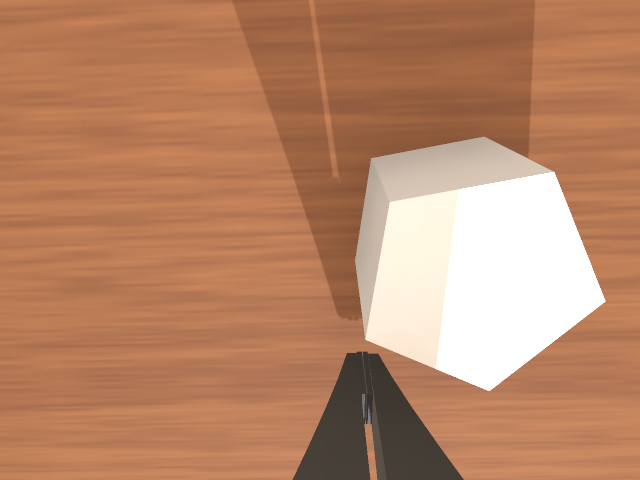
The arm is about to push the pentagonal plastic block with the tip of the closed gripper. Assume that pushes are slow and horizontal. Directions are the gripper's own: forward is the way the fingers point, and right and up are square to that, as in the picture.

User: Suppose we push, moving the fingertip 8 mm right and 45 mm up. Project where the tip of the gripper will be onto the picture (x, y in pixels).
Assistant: (396, 218)

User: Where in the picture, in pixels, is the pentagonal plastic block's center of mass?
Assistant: (454, 247)

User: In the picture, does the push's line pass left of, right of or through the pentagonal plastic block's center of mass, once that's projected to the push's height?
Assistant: Left of it

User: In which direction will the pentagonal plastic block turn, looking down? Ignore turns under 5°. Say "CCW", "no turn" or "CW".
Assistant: CW

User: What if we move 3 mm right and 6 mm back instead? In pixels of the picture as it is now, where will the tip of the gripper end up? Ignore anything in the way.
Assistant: (374, 378)
